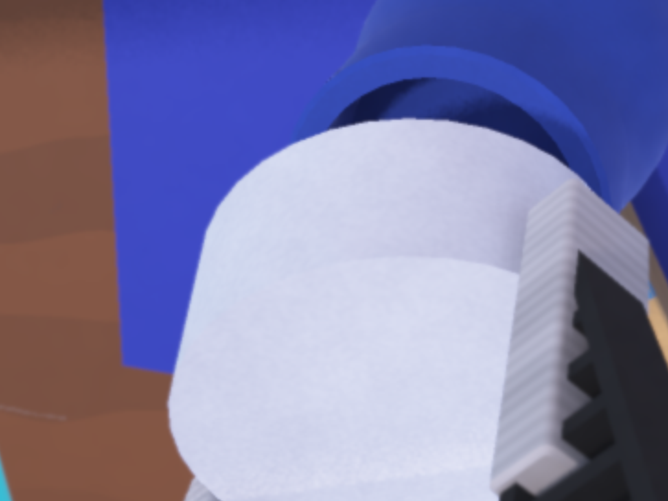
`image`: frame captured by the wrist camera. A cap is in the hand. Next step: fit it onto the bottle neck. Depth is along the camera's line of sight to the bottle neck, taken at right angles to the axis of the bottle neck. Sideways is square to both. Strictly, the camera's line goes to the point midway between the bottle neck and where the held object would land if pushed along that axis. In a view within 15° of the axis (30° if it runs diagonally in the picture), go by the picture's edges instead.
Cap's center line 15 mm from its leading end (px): (411, 380)
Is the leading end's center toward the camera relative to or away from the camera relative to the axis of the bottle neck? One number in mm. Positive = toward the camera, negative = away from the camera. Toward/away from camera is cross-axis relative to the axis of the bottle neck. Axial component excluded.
-1
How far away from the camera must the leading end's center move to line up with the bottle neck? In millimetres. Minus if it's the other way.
-1
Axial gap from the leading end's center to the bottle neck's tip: 14 mm
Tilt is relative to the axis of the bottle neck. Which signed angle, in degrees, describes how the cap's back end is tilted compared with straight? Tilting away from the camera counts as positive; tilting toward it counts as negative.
+7.8°
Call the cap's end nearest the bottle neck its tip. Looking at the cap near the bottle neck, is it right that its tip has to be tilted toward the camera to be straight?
No
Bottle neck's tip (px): (444, 206)
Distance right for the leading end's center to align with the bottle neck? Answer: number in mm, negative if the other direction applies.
-1
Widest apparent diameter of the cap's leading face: 417 px
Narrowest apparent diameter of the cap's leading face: 290 px
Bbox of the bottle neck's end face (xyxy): [288, 54, 602, 344]
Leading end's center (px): (416, 276)
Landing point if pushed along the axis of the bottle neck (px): (449, 220)
